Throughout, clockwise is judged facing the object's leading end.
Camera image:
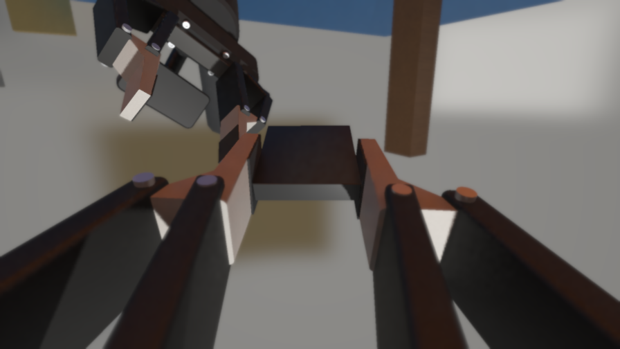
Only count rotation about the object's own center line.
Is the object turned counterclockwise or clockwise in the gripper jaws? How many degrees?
2° clockwise
